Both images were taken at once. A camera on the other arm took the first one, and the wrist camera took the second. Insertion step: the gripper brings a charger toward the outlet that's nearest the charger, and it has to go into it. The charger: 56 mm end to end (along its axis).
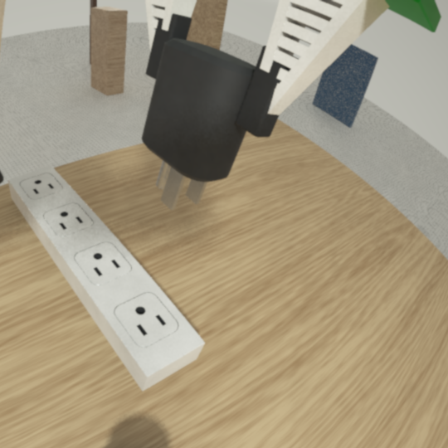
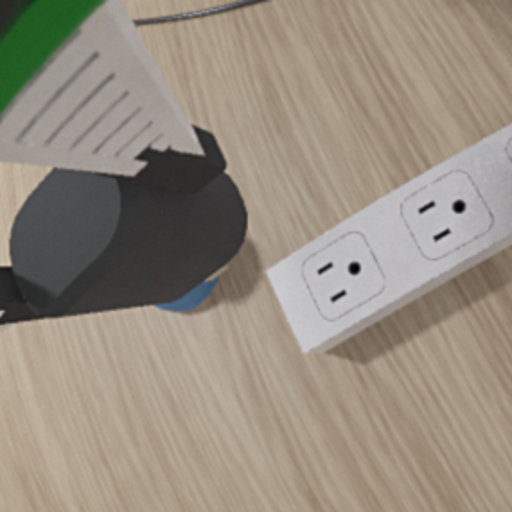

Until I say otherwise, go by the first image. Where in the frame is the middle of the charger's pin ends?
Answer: (171,195)
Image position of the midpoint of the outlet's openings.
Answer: (146,318)
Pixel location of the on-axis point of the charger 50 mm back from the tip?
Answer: (211,69)
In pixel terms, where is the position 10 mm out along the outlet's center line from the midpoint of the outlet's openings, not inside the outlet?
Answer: (148,307)
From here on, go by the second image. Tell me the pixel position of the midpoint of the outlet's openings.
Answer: (342,275)
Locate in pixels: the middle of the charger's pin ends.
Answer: (223,238)
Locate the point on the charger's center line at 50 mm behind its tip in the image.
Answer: (82,229)
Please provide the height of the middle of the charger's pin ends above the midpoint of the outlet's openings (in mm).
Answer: 83.8 mm
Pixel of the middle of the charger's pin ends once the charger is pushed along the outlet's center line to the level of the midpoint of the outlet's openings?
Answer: (342,275)
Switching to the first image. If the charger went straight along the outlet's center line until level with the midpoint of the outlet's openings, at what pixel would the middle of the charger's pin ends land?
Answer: (146,317)
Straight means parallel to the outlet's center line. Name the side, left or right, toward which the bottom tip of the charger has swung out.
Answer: left
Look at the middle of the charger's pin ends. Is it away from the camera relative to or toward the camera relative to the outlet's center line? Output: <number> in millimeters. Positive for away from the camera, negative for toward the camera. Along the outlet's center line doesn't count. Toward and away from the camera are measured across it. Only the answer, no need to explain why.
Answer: +0.2
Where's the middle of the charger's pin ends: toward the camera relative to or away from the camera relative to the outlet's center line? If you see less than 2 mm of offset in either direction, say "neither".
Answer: neither
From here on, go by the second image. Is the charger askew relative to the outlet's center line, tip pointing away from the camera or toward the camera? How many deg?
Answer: away, 6 deg
